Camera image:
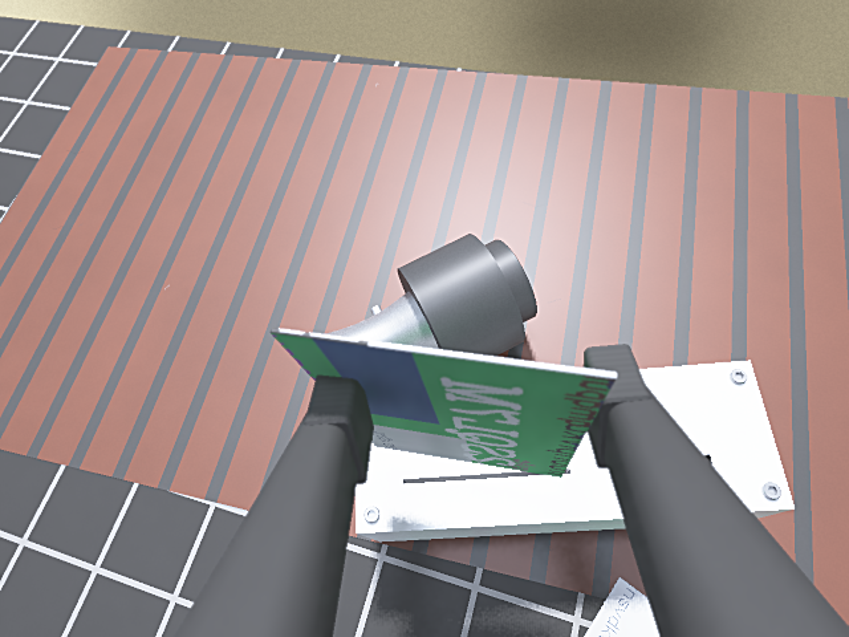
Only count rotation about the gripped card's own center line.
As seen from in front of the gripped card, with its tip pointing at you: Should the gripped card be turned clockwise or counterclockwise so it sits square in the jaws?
clockwise
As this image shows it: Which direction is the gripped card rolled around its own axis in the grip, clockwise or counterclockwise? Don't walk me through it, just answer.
clockwise
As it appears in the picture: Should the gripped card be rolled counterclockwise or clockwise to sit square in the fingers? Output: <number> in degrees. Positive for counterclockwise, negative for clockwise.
+13
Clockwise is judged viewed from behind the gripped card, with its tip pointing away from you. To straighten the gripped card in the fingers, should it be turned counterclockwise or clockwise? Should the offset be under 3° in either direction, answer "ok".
counterclockwise
